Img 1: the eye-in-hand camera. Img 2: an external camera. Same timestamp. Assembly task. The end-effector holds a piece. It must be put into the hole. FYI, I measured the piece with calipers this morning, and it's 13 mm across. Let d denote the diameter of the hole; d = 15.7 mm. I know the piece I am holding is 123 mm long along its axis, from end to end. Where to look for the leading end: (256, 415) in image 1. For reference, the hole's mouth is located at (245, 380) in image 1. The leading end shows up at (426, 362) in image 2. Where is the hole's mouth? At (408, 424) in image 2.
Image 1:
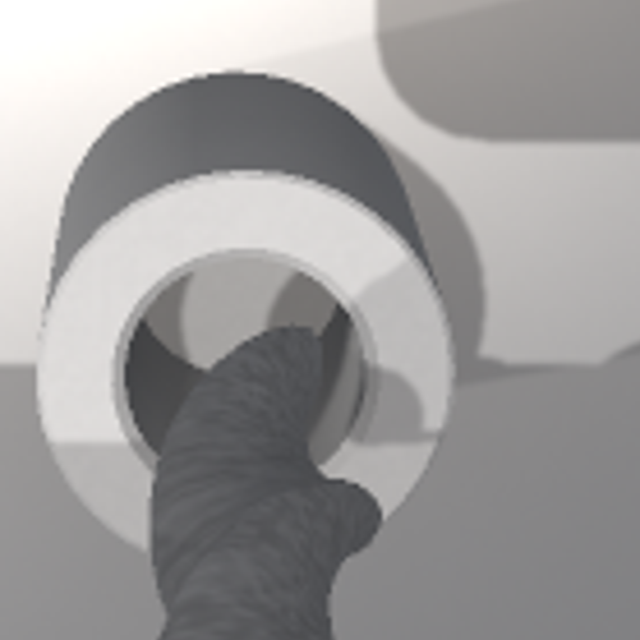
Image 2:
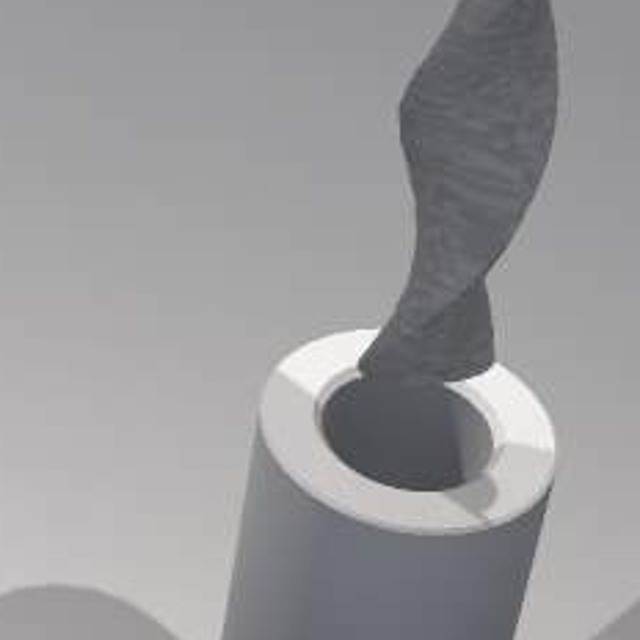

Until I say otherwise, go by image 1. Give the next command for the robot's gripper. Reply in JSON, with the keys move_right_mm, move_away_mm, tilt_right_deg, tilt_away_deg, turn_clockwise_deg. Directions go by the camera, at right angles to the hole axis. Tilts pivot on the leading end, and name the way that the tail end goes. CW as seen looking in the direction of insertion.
{"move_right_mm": -0.5, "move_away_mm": -0.1, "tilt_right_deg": 0, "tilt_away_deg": 0, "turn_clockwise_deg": 0}
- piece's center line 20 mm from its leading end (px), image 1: (264, 513)
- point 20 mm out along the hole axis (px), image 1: (252, 470)
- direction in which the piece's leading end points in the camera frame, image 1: [0.00, -0.36, 0.93]
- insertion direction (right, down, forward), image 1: [0.00, -0.36, 0.93]
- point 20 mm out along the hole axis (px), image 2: (441, 262)
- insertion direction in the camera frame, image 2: [0.00, 0.81, 0.59]
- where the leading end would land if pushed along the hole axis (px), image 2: (412, 428)
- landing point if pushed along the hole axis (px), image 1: (253, 380)
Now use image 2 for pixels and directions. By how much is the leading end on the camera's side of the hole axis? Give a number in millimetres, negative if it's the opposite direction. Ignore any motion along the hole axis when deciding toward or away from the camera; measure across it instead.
+0.3
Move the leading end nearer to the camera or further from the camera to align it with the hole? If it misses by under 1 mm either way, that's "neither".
neither
